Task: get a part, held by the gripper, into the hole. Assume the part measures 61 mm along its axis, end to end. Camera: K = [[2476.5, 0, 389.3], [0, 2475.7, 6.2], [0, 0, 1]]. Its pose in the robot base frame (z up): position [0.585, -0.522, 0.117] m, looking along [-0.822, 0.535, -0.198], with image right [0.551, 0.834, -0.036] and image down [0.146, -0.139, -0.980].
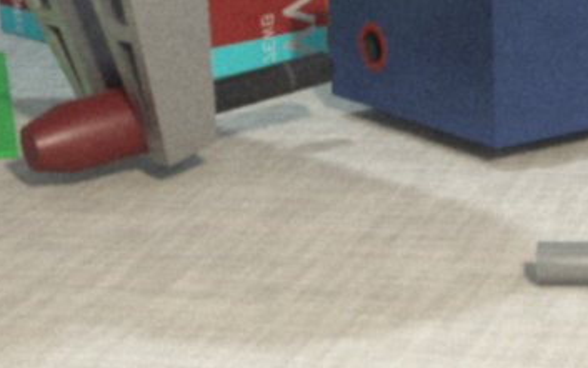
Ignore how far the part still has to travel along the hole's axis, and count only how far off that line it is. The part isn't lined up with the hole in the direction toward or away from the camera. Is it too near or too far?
Too near
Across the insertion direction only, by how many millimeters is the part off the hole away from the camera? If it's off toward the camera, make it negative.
-2 mm
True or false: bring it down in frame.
False
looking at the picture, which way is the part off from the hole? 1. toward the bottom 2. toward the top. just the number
1
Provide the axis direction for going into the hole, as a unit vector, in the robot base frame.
[0.00, 1.00, 0.00]
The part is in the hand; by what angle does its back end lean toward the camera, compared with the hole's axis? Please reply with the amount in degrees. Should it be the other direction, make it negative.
-4
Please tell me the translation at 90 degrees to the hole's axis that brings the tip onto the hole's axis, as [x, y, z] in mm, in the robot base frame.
[-2.4, 0.0, 1.5]
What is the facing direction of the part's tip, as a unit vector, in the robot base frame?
[0.04, 0.99, 0.10]
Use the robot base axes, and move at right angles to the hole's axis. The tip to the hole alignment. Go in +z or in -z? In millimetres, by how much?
+z, 1 mm
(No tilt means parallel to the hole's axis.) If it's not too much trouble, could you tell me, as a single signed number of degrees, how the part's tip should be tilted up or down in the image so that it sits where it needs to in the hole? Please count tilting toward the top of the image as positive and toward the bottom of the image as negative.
-5°
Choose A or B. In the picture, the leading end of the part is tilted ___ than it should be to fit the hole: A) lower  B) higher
B
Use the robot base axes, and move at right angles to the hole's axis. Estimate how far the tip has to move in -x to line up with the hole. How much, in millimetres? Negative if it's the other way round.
2
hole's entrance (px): (372, 46)
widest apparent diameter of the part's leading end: 23 px
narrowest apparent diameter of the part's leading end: 11 px
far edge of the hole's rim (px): (363, 48)
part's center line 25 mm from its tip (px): (210, 98)
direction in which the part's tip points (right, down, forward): [0.85, -0.23, 0.48]
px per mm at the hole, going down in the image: 5.2
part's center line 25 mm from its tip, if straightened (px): (212, 86)
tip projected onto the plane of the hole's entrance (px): (379, 56)
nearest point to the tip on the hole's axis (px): (321, 55)
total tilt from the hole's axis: 6°
